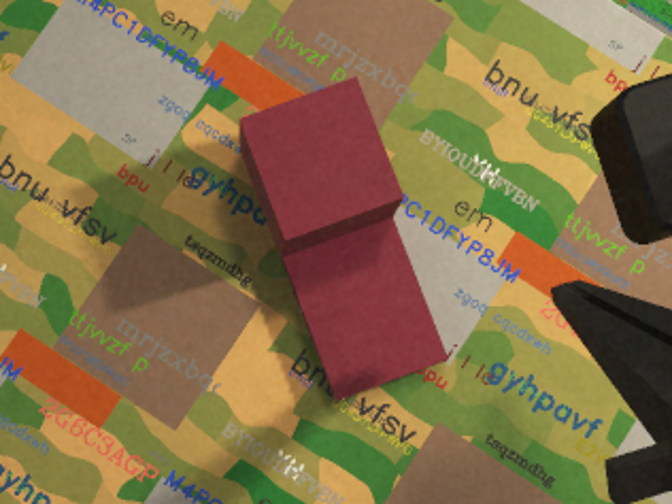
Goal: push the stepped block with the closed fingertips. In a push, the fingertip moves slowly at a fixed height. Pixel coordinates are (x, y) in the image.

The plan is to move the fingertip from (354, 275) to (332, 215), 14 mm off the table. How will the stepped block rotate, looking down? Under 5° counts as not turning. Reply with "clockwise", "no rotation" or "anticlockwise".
no rotation
